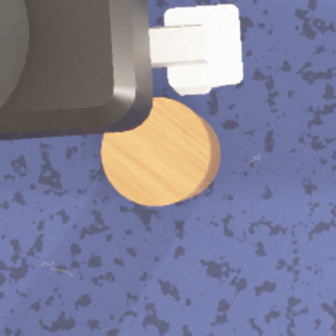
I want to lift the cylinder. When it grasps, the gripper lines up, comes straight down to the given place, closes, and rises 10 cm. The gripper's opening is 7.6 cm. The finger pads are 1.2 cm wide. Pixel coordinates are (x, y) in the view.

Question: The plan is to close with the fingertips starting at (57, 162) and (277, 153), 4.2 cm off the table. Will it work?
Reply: Yes.
